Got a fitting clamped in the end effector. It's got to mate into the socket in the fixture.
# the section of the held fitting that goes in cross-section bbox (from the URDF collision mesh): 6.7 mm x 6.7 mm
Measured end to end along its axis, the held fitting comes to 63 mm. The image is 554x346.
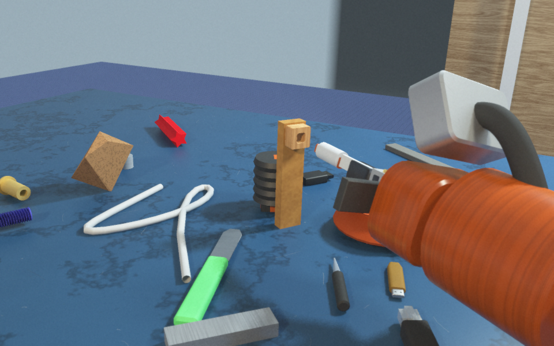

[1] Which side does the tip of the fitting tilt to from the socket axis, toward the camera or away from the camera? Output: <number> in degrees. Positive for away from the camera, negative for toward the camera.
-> 0

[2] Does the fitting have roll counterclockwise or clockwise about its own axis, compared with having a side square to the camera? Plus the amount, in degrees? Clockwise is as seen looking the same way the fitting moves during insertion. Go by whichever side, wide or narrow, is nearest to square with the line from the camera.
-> Can't tell exactly from this view: somewhere between 7° counterclockwise and 41° counterclockwise. I'd look again from closer, or from another side.

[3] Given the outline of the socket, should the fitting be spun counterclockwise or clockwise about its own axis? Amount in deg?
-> Unclear from this view: probably between 1° counterclockwise and 36° counterclockwise. I'd look again from closer, or from another side.

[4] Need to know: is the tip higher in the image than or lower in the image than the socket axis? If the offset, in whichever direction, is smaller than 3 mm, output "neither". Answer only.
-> neither

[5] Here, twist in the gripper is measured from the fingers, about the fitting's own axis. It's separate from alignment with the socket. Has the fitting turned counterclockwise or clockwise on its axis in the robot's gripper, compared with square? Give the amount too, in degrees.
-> Can't tell exactly from this view: probably between 10° clockwise and 24° counterclockwise. I'd look again from closer, or from another side.

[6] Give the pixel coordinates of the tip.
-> [318, 148]

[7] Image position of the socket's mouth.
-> [301, 138]

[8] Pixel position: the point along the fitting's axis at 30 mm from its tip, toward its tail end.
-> [342, 160]

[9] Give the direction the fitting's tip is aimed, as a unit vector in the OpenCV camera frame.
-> [-0.49, -0.32, 0.81]

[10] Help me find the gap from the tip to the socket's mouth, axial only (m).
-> 0.025 m

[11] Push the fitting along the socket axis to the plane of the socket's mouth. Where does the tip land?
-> [301, 139]
